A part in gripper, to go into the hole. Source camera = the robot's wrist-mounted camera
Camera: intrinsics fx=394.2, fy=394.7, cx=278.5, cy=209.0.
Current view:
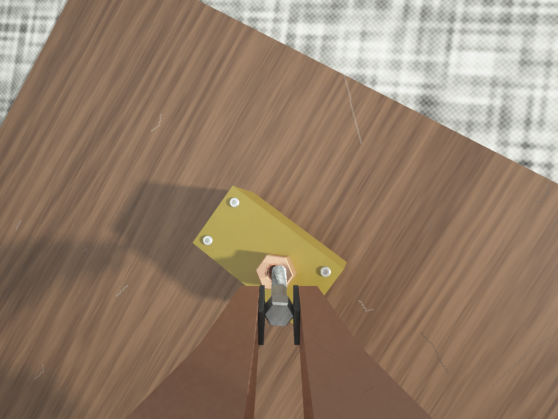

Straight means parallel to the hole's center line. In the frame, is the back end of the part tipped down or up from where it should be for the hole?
down
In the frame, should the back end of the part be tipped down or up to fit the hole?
up
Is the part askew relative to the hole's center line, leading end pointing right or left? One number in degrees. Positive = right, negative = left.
-11
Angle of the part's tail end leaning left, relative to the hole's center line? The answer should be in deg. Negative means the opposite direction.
-11
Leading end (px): (279, 271)
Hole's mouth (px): (274, 273)
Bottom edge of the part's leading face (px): (279, 277)
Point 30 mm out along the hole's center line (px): (255, 282)
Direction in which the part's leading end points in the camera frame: [0.00, -0.34, 0.94]
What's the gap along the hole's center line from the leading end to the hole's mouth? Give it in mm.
Hard to tell from nearly end-on: about 0 to 5 mm. A look from the side would settle it.
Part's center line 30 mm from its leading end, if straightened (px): (260, 280)
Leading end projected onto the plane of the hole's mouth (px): (280, 270)
